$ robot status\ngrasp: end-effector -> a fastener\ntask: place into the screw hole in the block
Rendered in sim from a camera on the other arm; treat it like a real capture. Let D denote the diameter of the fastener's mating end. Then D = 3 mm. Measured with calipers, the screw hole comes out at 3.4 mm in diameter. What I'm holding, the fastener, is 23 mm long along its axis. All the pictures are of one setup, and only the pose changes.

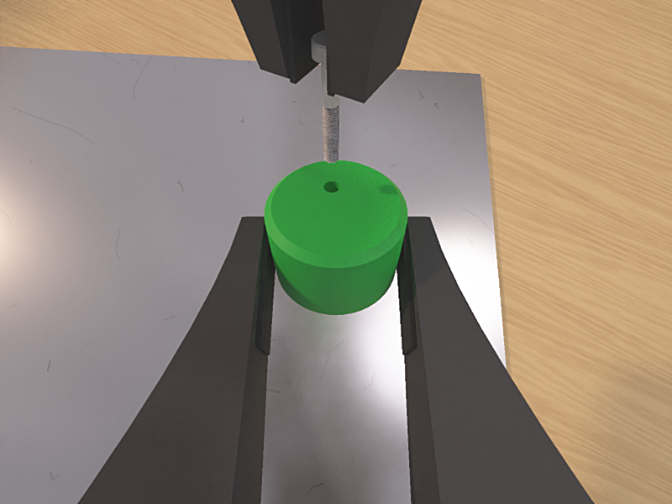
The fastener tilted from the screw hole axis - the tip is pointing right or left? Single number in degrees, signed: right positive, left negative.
0

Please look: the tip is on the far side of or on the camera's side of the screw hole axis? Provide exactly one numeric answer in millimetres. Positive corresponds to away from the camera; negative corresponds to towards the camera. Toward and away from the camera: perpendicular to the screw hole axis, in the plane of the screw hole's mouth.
0

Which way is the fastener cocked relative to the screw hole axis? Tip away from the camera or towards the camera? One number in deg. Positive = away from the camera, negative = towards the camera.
0

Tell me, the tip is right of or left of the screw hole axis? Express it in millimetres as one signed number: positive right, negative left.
0

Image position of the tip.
[331, 158]

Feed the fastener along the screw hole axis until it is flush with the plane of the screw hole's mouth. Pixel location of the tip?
[331, 186]

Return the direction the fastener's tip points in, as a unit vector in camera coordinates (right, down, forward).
[0.00, 0.59, 0.81]

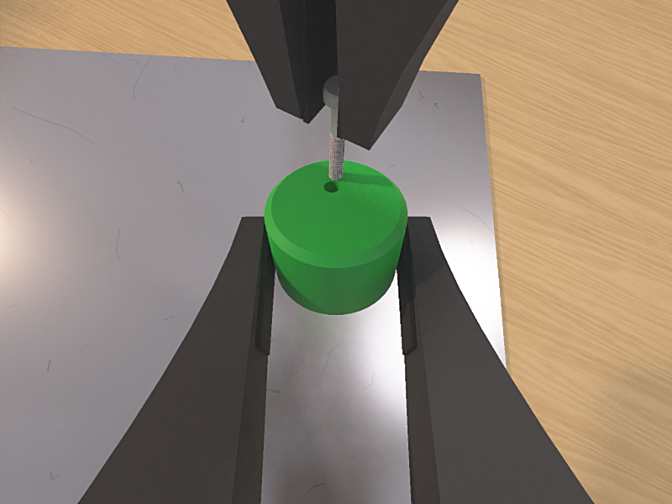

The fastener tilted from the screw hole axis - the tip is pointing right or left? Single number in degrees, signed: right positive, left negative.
-2

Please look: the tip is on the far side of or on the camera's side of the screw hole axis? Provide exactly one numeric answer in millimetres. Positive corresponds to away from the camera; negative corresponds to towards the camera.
+3

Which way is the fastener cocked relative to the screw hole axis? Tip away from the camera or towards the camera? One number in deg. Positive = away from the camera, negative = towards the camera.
+8

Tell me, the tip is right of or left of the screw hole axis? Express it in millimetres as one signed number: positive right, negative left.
+1

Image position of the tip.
[335, 175]

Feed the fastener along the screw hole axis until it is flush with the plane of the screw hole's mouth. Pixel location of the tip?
[335, 176]

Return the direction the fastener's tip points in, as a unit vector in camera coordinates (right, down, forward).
[-0.04, 0.47, 0.88]

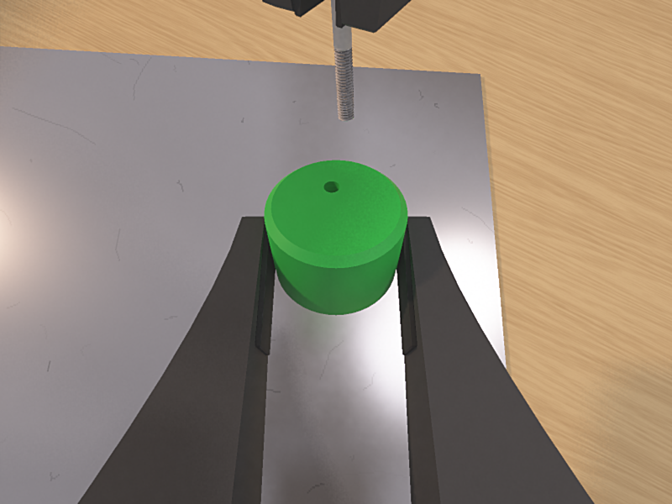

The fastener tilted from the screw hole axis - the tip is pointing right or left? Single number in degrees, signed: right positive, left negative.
+4

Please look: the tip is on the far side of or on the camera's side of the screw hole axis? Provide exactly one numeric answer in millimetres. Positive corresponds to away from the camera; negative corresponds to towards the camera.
+1

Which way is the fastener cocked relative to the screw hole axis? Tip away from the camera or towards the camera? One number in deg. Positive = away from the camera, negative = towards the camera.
-6

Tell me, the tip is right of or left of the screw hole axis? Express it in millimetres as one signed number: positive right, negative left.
+3

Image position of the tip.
[346, 117]

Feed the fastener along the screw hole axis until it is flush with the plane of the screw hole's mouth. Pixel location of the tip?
[344, 182]

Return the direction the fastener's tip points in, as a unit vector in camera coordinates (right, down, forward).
[0.06, 0.67, 0.74]

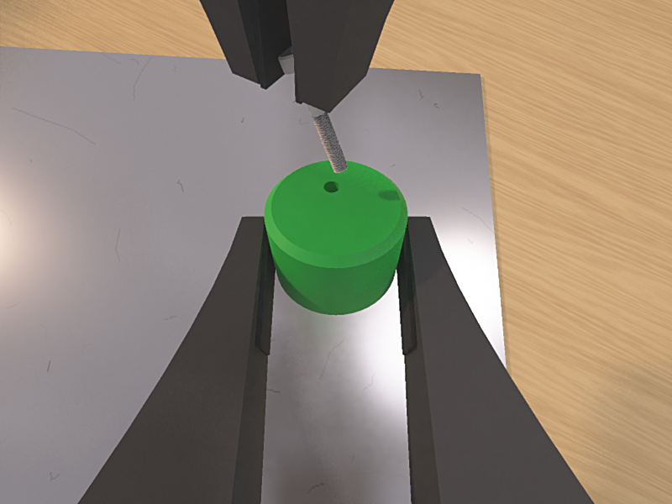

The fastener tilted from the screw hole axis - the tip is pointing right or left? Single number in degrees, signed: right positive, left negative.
+19

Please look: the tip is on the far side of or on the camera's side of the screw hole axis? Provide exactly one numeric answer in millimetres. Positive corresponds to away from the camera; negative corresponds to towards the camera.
-2

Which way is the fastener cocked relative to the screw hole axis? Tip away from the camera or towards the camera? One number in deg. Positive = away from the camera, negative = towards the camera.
-10

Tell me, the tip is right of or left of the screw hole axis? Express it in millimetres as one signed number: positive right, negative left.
+2

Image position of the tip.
[340, 168]

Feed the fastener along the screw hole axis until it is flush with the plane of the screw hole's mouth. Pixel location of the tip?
[340, 193]

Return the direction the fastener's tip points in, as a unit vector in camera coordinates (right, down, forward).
[0.33, 0.68, 0.65]

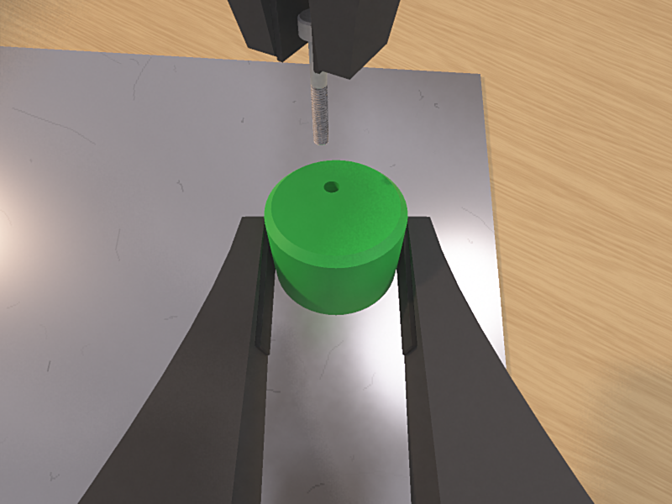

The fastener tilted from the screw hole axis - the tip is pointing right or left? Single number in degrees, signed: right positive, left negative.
0

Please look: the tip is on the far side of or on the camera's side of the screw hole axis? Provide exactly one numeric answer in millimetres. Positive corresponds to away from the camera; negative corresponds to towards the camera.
+3

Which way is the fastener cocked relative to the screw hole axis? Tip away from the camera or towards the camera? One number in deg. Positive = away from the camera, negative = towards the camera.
0

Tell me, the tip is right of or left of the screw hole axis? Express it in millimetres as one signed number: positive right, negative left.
-2

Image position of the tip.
[321, 141]

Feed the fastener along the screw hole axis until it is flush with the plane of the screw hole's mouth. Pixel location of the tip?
[322, 177]

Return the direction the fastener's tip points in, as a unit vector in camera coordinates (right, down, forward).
[0.00, 0.59, 0.81]

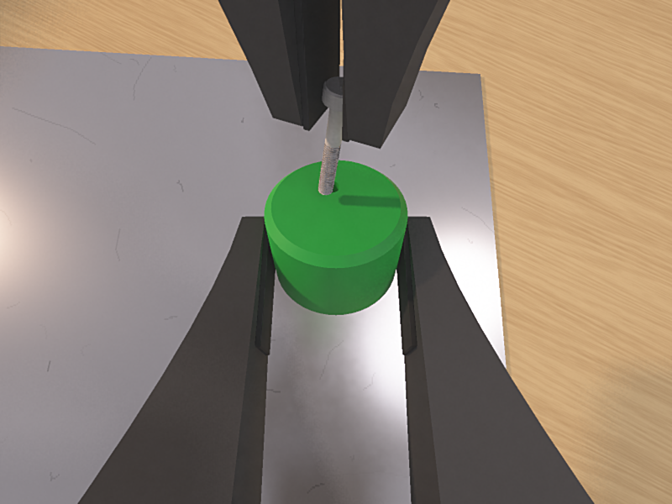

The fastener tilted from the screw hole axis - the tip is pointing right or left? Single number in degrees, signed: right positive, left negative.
-8

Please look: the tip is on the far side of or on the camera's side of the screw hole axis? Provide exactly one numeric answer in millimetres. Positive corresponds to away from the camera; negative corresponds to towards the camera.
-4

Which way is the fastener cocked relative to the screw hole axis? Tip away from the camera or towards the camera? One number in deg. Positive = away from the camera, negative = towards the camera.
+1

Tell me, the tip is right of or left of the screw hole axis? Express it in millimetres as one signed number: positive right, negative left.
-1

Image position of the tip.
[325, 190]

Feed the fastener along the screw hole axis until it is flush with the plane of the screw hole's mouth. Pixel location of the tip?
[325, 199]

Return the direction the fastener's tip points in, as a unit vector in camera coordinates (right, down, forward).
[-0.14, 0.57, 0.81]

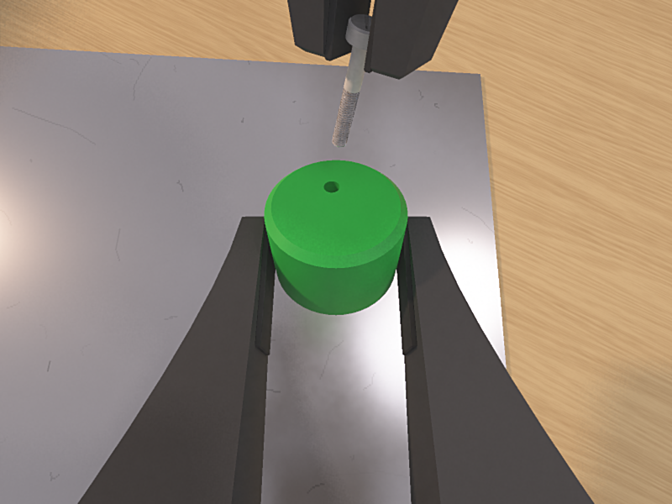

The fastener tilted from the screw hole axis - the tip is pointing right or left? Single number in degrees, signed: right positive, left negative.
-10

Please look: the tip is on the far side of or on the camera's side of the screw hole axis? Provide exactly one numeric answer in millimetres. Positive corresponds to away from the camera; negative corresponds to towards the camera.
+3

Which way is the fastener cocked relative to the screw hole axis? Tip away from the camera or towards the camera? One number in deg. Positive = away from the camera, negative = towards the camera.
+2

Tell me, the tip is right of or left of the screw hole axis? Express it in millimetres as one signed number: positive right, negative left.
+2

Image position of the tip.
[339, 142]

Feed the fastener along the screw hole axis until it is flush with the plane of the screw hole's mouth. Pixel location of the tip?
[338, 177]

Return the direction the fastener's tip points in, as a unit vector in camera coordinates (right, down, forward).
[-0.18, 0.55, 0.81]

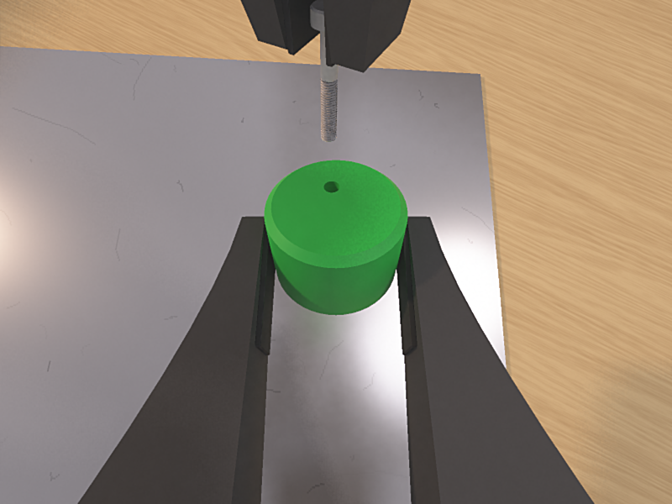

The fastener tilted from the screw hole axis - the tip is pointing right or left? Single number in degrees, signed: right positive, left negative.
-1

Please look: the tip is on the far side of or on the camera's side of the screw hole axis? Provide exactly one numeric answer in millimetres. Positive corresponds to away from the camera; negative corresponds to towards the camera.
+2

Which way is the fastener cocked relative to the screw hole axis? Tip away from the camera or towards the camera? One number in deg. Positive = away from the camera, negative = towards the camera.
-2

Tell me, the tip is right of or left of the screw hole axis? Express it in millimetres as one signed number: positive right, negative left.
0

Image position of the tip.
[328, 137]

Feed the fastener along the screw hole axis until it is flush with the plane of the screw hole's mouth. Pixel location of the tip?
[329, 180]

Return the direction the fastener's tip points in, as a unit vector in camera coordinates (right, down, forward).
[-0.02, 0.62, 0.79]
